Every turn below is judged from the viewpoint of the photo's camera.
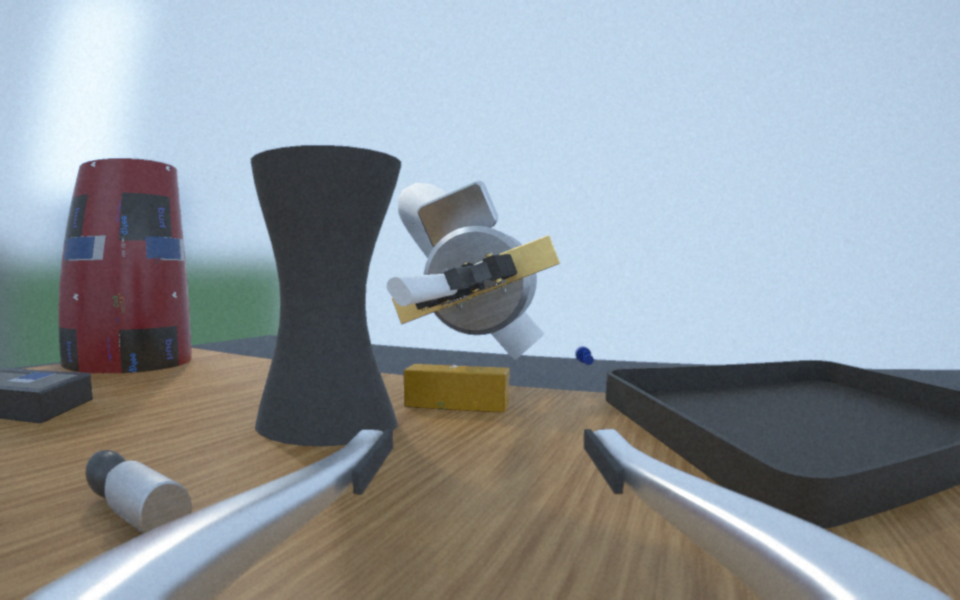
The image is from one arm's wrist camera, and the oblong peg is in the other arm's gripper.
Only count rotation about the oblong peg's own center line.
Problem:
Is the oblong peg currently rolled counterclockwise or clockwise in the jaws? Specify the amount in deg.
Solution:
Counterclockwise, 18°
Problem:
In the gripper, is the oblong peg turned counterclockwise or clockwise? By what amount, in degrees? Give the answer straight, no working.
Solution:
Counterclockwise, 18°
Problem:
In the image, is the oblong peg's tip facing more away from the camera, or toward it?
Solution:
Toward
